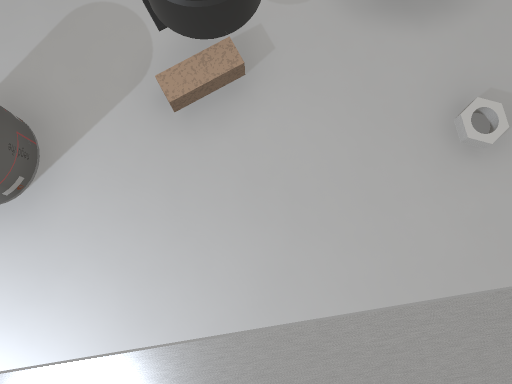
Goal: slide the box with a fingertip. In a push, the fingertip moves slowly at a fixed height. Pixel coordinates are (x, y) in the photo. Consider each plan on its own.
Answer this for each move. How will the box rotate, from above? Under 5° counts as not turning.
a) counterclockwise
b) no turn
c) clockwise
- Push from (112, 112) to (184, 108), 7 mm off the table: a
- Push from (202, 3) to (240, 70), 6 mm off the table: c
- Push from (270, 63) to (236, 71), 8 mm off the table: b
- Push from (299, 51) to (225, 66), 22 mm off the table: b
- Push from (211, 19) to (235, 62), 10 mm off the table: c
